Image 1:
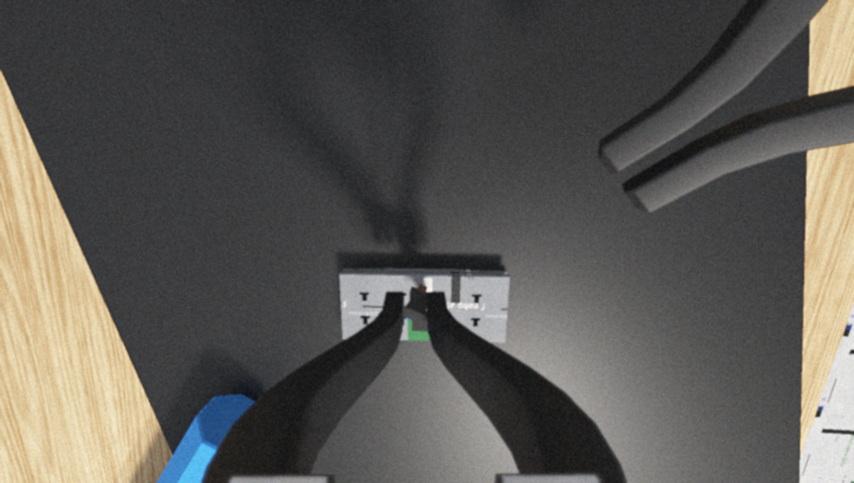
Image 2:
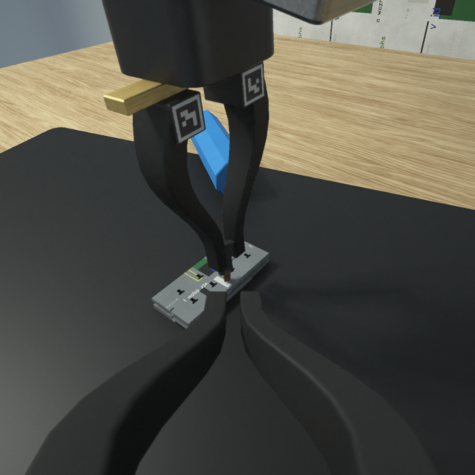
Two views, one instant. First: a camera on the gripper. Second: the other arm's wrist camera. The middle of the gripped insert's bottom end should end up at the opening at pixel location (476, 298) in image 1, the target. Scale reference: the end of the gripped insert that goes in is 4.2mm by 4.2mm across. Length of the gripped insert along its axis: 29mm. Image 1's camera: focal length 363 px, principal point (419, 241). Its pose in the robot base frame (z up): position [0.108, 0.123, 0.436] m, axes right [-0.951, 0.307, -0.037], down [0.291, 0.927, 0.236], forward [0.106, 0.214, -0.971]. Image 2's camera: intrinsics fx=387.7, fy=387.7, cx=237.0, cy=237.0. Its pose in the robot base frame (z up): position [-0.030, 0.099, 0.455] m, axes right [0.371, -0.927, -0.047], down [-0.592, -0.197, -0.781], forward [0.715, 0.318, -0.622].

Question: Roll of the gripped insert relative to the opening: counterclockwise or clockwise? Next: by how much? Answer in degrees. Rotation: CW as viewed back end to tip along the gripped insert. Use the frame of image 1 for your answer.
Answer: Hard to tell from this view: somewhere between 30° clockwise and 2° clockwise. A closer look or another angle would help.
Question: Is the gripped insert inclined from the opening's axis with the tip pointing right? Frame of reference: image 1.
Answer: Yes
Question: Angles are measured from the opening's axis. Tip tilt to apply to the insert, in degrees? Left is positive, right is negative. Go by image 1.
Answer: +5°
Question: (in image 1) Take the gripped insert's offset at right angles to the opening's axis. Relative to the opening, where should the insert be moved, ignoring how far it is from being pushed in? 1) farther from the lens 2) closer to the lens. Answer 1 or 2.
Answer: 1
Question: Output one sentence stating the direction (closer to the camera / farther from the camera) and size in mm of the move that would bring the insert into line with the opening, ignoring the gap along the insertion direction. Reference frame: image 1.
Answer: Move it 8 mm farther from the camera.
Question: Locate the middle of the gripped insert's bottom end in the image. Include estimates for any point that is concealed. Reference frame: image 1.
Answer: (422, 288)
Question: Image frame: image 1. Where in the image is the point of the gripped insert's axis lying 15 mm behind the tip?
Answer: (418, 301)
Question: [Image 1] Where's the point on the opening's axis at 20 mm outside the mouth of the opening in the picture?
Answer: (482, 317)
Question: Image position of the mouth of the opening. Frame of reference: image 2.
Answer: (193, 300)
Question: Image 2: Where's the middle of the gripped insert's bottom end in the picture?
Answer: (226, 279)
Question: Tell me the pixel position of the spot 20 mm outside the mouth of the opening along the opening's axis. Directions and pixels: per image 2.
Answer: (189, 276)
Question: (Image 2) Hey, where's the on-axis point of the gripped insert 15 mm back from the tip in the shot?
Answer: (225, 261)
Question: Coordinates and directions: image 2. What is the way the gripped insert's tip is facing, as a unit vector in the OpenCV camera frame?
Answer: [-0.01, 0.82, 0.58]
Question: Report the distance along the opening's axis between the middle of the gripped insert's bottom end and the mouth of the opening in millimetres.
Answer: 1 mm
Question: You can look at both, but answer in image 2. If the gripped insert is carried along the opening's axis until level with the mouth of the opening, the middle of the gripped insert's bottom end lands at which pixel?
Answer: (226, 280)
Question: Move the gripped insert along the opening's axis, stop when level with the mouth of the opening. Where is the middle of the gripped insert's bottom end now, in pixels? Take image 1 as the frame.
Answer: (422, 288)
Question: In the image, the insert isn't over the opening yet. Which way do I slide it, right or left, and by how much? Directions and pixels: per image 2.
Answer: Left, 22 mm
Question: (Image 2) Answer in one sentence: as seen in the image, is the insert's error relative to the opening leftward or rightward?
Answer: Its error is rightward.
